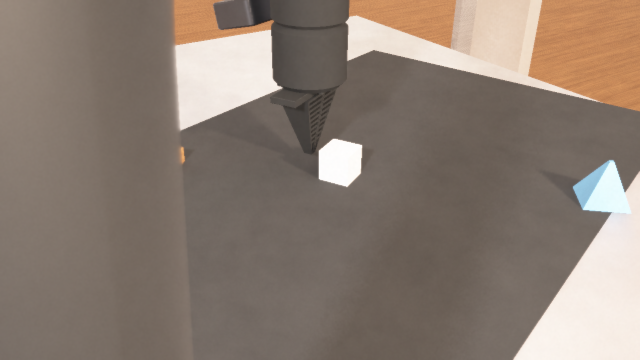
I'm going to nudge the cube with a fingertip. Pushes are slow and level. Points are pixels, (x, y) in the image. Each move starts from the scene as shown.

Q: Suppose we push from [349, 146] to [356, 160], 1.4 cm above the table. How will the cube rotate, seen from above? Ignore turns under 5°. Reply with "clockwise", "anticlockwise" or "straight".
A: clockwise

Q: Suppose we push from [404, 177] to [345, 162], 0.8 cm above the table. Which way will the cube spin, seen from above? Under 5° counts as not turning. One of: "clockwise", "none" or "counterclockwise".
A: counterclockwise

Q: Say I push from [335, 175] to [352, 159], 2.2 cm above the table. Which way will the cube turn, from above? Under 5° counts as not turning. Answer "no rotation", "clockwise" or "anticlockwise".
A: anticlockwise
